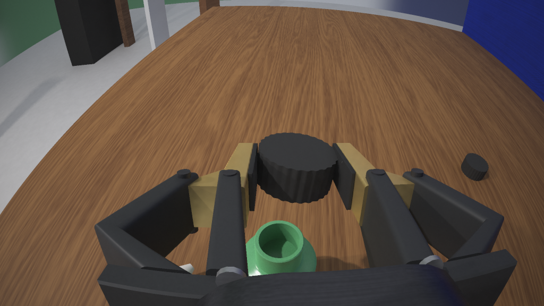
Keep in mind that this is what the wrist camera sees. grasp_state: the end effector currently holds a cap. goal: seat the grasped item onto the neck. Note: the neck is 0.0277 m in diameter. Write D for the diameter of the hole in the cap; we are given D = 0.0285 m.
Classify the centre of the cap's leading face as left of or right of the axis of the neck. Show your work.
Lower end at (293, 179), neck at (279, 240)
Gap along the axis ≈ 41.7 mm
Pushed straight on, it lands at (289, 230)
Its miss has a component of 9.4 px right
Scale that way ≈ 1.8 px/mm
Offset = 9.4 / 1.8 = 5.2 mm
=> Right
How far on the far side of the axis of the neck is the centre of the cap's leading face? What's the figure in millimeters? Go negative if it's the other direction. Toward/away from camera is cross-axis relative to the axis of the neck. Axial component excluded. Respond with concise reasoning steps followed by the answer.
Lower end at (293, 179), neck at (279, 240)
Gap along the axis ≈ 41.7 mm
Pushed straight on, it lands at (289, 230)
Its miss has a component of 10.2 px away from the camera
Scale that way ≈ 1.5 px/mm
Offset = 10.2 / 1.5 = 6.8 mm
=> 6.8
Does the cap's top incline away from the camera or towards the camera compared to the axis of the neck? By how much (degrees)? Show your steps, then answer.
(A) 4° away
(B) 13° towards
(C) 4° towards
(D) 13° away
If it were straight, the cap would be seen about 44° from end-on
It's seen about 57° from end-on
Its top leans 57 - 44 = 13° away from the camera, so its lower end points towards the camera
=> D
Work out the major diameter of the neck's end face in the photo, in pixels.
48 px
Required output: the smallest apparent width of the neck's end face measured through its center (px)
40 px
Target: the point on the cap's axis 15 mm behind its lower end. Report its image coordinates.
(298, 150)
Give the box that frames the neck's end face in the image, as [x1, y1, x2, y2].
[255, 220, 303, 261]
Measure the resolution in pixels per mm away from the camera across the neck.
1.5
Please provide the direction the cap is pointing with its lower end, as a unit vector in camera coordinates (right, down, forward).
[-0.11, 0.87, 0.47]
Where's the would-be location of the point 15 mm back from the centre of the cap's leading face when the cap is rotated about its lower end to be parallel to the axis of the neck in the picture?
(295, 155)
